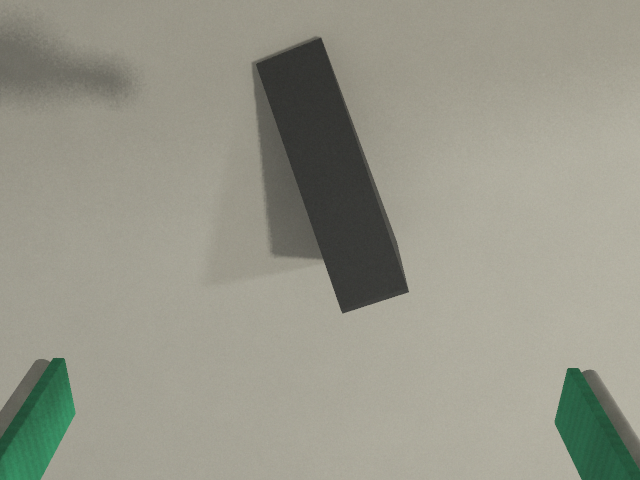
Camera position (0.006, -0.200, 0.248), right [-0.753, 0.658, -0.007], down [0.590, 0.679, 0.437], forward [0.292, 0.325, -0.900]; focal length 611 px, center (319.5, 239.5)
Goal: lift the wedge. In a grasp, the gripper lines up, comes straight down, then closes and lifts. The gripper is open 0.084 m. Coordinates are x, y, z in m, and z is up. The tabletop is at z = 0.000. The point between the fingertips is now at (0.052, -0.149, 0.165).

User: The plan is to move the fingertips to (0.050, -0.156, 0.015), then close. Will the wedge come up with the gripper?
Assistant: No.

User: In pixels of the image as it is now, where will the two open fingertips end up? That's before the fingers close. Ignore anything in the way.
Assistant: (205, 119) and (421, 123)

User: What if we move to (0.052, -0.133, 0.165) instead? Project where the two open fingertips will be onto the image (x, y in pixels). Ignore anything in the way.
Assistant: (141, 438) and (606, 447)

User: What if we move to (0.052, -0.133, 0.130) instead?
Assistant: (182, 327) and (543, 334)

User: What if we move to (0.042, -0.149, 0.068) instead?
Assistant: (207, 165) and (478, 171)
